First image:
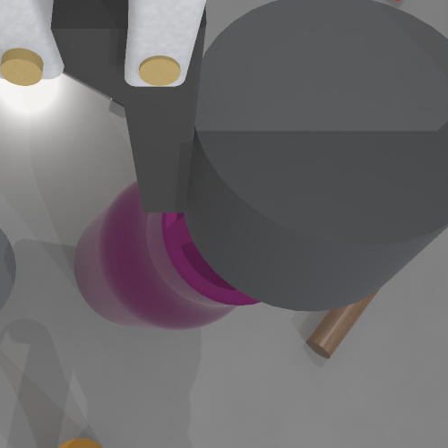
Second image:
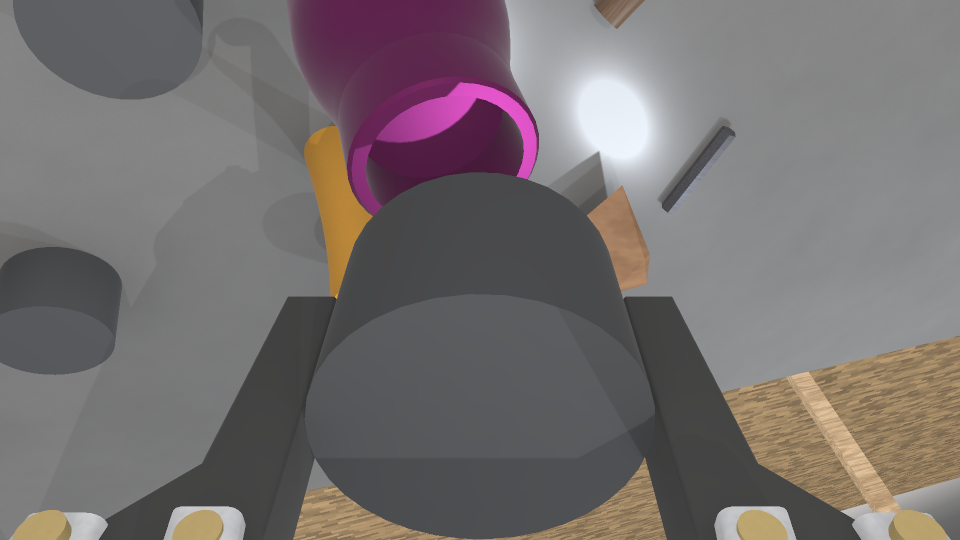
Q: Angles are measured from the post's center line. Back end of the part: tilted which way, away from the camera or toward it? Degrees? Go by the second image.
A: Toward the camera, 18.6°
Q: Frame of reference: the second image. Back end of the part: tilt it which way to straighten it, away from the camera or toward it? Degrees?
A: Away from the camera, 18.6°
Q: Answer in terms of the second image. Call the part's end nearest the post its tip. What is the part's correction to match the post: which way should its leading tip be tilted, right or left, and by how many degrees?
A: Left, 10.4 degrees
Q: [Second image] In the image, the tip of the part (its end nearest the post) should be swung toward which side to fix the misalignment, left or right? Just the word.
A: left
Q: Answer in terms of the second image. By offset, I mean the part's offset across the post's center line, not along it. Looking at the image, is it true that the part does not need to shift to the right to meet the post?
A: No
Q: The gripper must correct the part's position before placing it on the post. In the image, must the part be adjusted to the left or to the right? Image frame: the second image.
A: To the right
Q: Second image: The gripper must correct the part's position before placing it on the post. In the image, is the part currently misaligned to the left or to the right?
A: To the left
